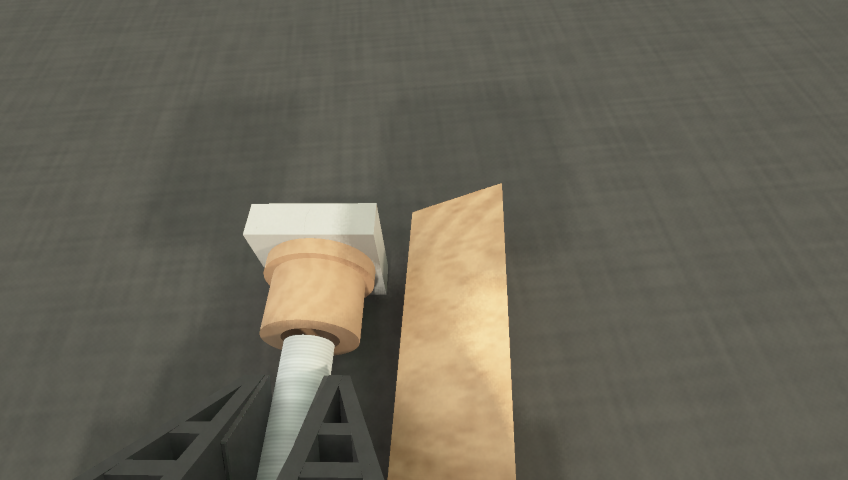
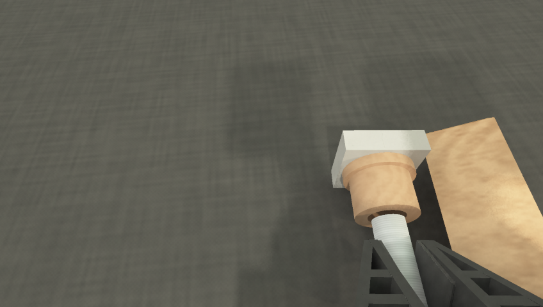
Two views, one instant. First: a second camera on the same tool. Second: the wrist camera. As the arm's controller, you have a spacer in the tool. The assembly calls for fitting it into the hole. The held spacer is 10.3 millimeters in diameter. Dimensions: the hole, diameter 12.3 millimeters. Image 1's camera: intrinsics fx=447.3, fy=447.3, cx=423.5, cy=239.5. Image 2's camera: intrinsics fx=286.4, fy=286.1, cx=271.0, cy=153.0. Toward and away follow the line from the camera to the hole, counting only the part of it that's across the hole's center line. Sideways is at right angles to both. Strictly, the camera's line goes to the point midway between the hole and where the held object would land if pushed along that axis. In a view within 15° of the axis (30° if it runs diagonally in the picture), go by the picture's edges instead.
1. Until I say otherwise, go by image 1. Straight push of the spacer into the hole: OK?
Yes. It's lined up and straight, so push it straight in.
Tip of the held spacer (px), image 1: [309, 344]
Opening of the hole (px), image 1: [310, 339]
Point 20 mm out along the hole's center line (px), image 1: [293, 442]
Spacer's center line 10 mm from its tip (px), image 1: [301, 393]
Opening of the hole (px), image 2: [386, 217]
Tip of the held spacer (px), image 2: [387, 220]
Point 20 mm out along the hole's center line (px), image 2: [401, 283]
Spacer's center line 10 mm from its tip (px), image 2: [394, 251]
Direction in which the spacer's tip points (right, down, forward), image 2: [0.01, -0.83, 0.56]
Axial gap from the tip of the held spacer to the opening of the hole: 1 mm
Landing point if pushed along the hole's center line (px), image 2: [387, 216]
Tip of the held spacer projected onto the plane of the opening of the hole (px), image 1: [310, 338]
